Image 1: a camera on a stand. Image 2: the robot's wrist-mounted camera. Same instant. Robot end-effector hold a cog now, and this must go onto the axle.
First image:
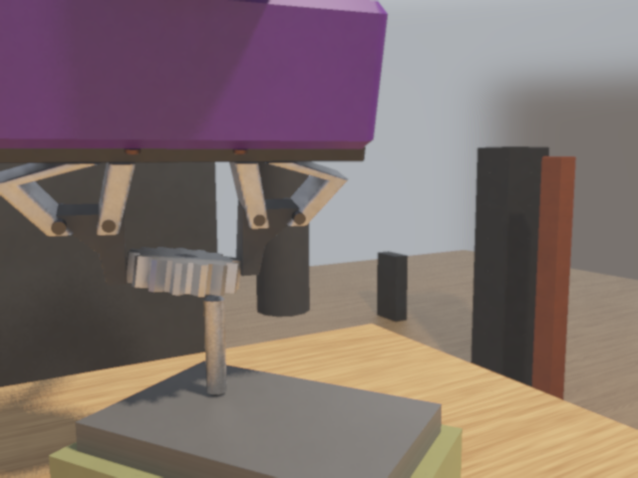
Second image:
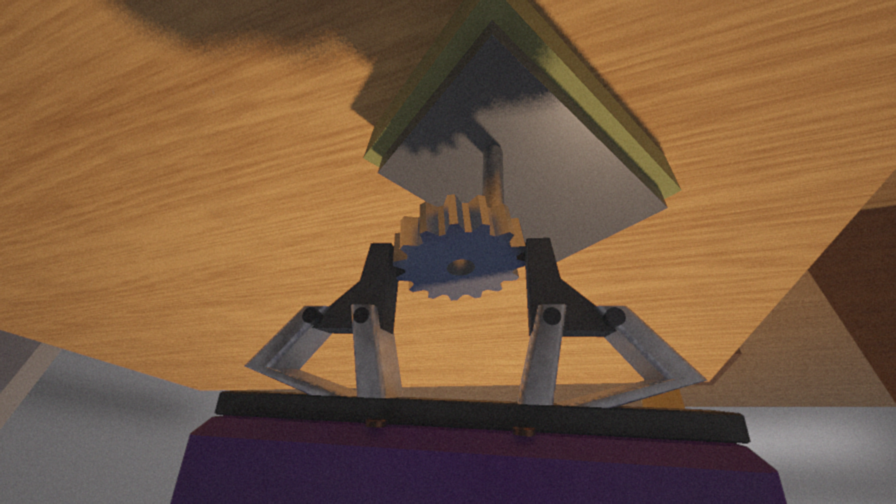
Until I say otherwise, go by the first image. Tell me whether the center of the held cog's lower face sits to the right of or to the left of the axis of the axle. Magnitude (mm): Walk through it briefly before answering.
Leading end at (183, 284), axle at (213, 295)
Gap along the axis ≈ 5.1 mm
Pushed straight on, it lands at (183, 297)
Its miss has a component of 30.5 px to the left
Scale that way ≈ 2.76 px/mm
Offset = 30.5 / 2.76 = 11.1 mm
So: 11.1 mm left
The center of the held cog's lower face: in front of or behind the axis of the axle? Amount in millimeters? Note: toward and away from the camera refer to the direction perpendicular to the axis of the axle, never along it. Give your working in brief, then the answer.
The first image: leading end at (183, 284), axle at (213, 295)
The second image: leading end at (458, 240), axle at (493, 226)
Let g be the gap along the axis, d the offset away from the first image's camera, and s the offset to the right in the first image
s ≈ -11.1 mm
In the first image it looks 4.5 mm out along the axis: 0.98 g + 0.22 d + 0.01 s = 4.5
In the second image it looks 4.4 mm out along the axis: 0.76 g - 0.65 d + 0.07 s = 4.4
Solving: g = 5.1 mm, d = -2.0 mm
So: 2.0 mm in front
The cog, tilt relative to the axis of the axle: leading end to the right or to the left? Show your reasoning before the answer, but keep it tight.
Leading end at (183, 284)
10 mm back along its center line: (185, 257)
If it were straight, that would be at (182, 257)
The difference has a component of 3.8 px to the right
At about 2.82 px/mm, that's 3.8 / 2.82 = 1.3 mm
Its rear end leans asin(1.3 / 10) = 7° that way, so its leading end points to the left
So: left
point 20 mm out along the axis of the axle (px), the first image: (212, 242)
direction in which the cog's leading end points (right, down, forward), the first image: [-0.12, 0.99, 0.09]
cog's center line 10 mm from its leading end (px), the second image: (460, 266)
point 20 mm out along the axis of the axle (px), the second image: (493, 279)
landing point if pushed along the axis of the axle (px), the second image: (459, 228)
